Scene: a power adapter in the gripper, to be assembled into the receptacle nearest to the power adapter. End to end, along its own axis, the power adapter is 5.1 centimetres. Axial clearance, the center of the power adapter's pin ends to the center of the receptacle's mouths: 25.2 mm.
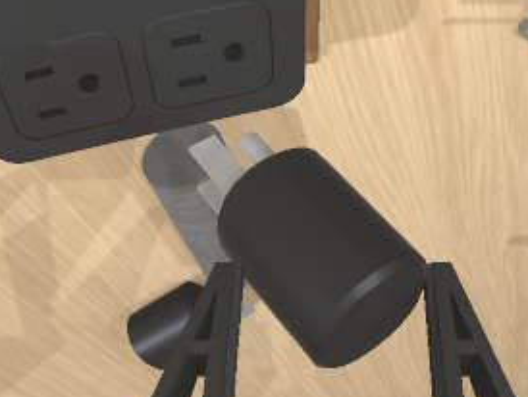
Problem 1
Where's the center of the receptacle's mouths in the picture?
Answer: [210, 57]

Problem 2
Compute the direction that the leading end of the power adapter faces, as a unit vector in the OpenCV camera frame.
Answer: [-0.61, -0.62, 0.50]

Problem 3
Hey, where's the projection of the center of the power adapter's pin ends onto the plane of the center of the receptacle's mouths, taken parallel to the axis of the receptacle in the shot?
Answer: [204, 78]

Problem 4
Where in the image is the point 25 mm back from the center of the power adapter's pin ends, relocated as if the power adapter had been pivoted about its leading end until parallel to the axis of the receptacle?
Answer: [251, 240]

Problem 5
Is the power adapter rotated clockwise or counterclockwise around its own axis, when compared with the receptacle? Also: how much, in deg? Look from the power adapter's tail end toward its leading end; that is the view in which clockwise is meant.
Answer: 1° counterclockwise

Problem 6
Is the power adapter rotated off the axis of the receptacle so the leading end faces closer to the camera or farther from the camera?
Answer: closer

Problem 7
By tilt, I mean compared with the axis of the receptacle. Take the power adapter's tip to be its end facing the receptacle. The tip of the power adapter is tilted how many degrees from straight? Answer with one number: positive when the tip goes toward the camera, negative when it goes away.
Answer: +3°

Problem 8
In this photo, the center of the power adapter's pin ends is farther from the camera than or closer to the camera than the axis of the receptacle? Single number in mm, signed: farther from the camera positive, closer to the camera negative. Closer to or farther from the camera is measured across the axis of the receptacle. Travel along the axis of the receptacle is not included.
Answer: 6

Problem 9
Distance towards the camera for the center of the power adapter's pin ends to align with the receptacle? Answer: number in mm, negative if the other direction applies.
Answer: 6

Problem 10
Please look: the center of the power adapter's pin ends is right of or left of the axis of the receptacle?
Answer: left

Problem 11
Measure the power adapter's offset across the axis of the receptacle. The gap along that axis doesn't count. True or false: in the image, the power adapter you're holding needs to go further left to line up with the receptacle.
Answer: False

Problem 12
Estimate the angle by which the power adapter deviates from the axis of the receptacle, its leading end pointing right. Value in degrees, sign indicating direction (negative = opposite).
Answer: -20

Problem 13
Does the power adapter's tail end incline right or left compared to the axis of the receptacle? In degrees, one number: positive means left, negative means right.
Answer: -20
